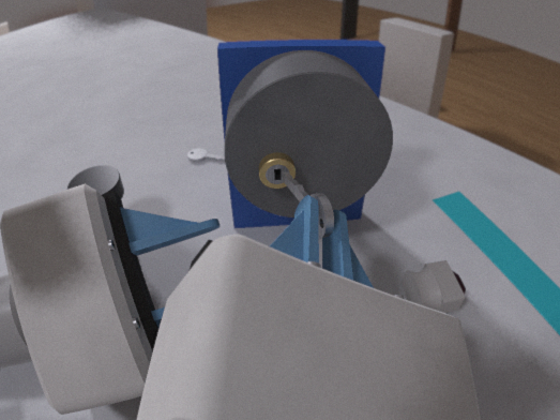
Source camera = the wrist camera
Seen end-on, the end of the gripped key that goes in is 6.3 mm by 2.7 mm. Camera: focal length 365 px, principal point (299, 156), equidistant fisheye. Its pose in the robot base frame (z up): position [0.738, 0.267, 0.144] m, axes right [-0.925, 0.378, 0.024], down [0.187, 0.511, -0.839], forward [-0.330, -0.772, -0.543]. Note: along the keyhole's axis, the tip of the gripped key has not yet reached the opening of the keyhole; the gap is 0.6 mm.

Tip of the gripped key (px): (284, 173)
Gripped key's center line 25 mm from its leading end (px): (304, 197)
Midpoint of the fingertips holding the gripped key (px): (320, 207)
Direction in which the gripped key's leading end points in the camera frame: [-0.39, -0.39, 0.83]
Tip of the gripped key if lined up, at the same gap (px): (277, 175)
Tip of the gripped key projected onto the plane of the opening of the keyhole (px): (284, 172)
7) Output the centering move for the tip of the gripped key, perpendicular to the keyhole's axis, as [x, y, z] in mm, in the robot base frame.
[3.3, -0.9, -0.8]
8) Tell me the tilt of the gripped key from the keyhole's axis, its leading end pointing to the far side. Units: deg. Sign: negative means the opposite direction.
6.2
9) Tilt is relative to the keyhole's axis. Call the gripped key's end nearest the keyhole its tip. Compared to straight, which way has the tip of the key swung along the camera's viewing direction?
Away from the camera
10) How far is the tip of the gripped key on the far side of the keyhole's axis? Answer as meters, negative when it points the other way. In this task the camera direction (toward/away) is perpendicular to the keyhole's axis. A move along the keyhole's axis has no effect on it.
0.000
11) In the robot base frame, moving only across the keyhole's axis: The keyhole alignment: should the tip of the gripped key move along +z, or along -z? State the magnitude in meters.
0.001 m -z
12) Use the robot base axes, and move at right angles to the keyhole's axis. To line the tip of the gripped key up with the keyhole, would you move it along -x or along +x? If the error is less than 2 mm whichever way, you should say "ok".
+x
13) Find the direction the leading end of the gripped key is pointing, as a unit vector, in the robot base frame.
[0.01, -0.99, -0.14]
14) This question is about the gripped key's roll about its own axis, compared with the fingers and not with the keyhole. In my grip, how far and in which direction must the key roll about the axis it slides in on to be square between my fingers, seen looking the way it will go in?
30.1° clockwise
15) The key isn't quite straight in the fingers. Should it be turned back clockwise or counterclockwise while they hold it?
It should be turned back clockwise, 30.1 degrees.
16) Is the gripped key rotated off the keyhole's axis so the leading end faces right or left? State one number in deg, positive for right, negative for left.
-16.1
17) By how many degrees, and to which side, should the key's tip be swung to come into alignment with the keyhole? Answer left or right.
16.1 degrees, right
